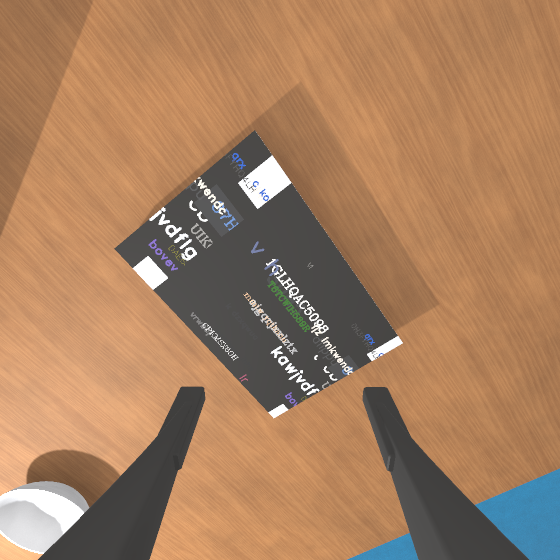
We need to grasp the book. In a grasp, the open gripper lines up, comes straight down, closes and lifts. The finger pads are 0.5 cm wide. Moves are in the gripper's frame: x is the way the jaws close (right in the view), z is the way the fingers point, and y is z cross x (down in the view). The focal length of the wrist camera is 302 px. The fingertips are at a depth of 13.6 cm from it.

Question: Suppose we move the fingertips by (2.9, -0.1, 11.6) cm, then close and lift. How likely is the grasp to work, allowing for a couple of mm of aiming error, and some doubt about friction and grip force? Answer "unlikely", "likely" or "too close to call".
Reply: unlikely
